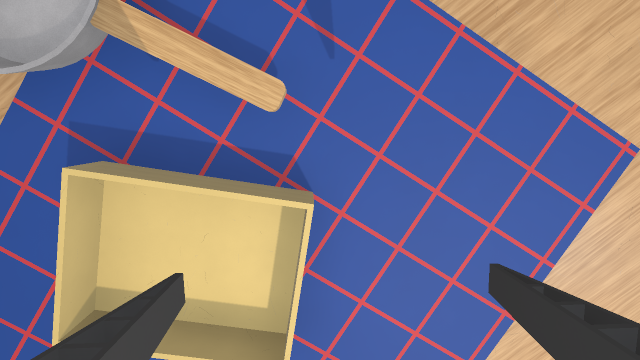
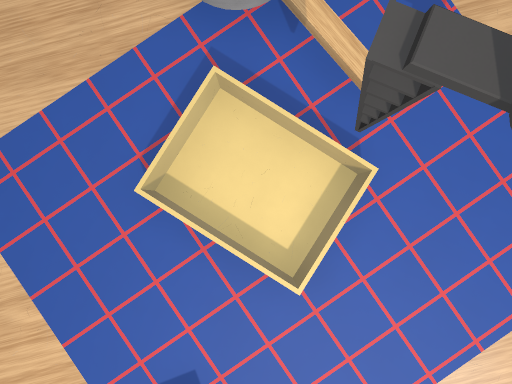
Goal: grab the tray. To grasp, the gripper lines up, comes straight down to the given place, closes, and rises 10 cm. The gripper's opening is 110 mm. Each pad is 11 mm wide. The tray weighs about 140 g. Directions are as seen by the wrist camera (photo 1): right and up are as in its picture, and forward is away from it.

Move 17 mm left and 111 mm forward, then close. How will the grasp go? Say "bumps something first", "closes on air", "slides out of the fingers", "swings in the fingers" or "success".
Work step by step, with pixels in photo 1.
Open fingertips: (220, 238) and (385, 233)
Their height above the table: 49 mm
Way in: clear.
Between the pads: nothing. They close 3 mm short of it.
Answer: closes on air

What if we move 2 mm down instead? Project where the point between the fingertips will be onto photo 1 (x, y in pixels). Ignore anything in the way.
(338, 288)

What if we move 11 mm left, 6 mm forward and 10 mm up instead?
(308, 251)

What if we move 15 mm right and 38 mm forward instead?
(366, 259)

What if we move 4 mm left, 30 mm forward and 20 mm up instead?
(326, 218)
